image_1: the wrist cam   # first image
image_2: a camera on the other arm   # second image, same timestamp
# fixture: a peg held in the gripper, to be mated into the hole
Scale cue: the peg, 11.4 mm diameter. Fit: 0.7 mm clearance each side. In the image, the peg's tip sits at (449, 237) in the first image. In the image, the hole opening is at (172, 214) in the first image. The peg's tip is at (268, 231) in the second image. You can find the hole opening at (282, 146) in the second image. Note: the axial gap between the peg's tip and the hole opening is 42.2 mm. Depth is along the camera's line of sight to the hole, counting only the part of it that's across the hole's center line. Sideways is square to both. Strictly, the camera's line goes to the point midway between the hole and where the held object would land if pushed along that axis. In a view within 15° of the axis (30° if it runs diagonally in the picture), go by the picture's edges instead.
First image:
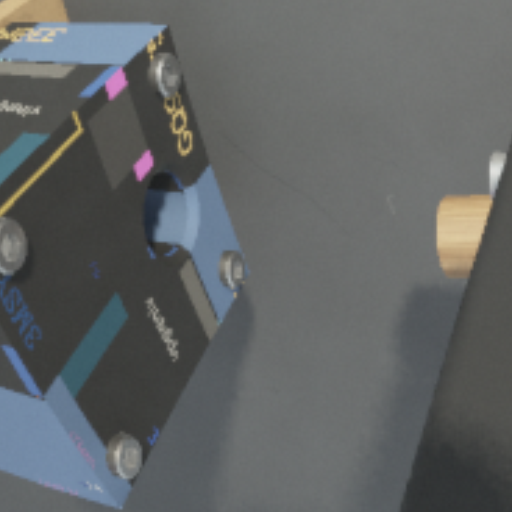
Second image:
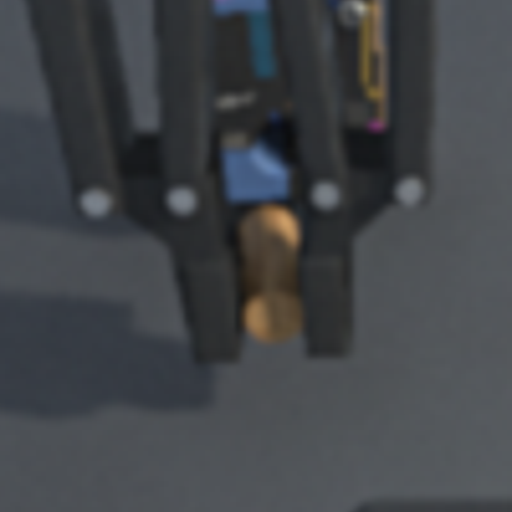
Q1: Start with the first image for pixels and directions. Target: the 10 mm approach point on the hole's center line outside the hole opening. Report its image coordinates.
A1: (229, 220)
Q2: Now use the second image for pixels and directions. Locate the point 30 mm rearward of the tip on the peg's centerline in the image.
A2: (274, 297)
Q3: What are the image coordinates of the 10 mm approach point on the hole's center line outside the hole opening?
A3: (281, 162)
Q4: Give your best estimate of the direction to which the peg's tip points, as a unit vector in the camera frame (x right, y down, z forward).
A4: [-0.22, -0.49, 0.85]
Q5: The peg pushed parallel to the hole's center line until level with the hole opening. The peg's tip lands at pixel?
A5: (272, 154)
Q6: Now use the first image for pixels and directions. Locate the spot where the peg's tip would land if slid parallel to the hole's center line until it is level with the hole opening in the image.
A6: (183, 219)
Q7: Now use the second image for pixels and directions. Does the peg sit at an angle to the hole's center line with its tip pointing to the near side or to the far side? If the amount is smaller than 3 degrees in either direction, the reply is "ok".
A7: ok
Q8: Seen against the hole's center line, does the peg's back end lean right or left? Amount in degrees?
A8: right, 3 degrees
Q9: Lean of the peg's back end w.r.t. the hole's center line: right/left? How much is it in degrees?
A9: right, 3 degrees
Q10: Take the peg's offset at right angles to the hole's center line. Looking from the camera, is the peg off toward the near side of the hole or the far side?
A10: Far side
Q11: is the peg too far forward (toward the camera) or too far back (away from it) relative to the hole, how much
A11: too far back, 2.3 mm
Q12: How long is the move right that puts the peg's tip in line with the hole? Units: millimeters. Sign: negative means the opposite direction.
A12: 2.2
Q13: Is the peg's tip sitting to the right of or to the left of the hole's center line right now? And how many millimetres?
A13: left, 2.2 mm
